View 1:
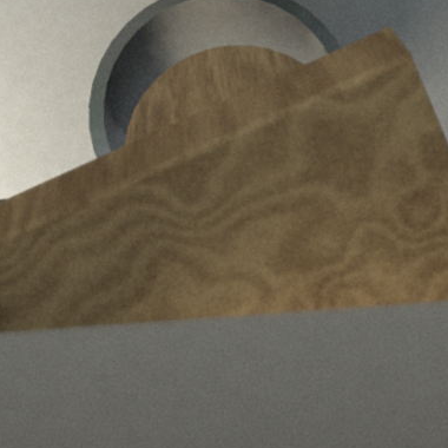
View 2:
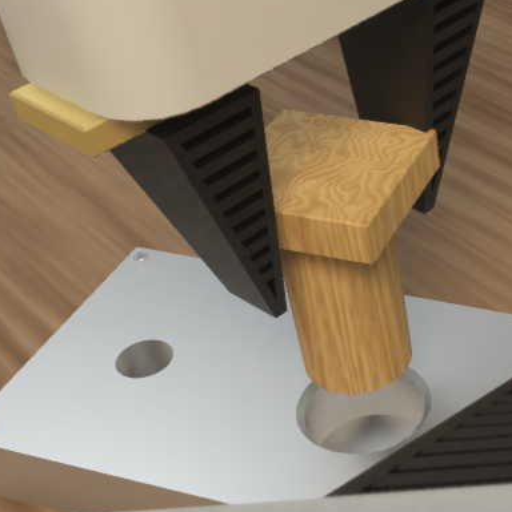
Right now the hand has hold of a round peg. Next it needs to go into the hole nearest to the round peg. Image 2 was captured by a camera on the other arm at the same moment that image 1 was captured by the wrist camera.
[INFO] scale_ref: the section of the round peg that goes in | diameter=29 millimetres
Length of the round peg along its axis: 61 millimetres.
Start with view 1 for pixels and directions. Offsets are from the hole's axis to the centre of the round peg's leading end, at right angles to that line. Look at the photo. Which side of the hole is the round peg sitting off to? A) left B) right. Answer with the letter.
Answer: B
